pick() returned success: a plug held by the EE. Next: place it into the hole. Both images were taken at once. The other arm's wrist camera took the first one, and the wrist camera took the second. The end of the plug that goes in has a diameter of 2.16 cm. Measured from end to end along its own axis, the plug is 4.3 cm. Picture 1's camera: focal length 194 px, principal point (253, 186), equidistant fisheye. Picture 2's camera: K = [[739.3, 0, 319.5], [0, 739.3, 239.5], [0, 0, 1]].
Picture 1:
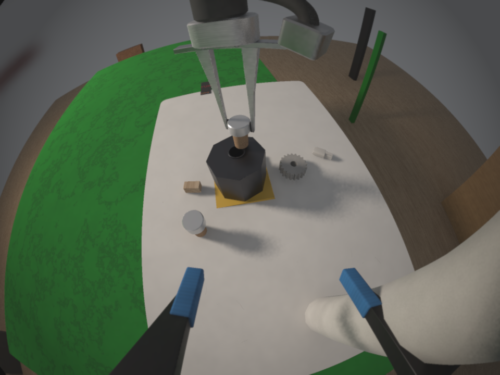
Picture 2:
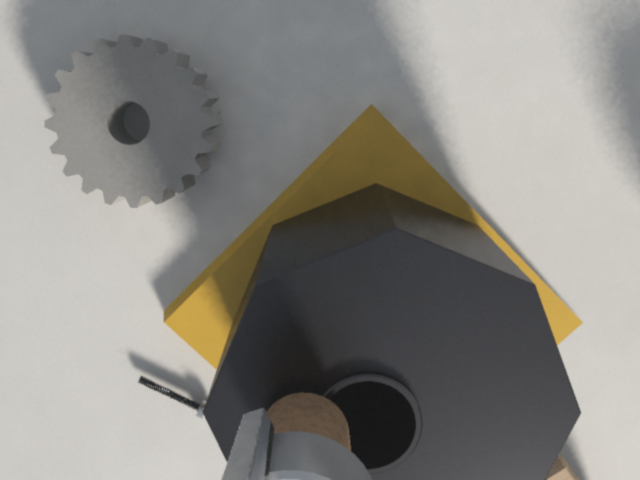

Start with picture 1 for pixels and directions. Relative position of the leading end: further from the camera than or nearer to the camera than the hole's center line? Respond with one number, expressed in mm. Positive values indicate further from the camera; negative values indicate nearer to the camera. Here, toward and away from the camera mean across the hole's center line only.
10.8

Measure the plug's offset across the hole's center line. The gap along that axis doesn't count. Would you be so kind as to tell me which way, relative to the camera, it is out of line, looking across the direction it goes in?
Away from the camera

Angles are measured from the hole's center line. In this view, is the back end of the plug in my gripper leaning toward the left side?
No

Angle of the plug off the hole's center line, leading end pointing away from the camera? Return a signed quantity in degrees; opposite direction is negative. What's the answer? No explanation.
-1

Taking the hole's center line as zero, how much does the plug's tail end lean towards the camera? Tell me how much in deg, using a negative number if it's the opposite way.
-1
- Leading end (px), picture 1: (241, 144)
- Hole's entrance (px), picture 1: (236, 151)
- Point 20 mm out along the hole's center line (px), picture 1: (234, 141)
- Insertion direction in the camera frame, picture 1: [0.08, 0.52, 0.85]
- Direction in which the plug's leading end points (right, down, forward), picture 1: [0.05, 0.54, 0.84]
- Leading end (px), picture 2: (304, 433)
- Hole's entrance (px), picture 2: (367, 425)
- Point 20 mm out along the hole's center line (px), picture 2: (373, 473)
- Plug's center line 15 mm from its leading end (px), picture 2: (300, 468)
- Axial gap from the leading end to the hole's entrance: 1.6 mm
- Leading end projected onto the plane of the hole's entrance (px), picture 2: (304, 430)
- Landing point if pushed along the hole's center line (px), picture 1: (241, 144)
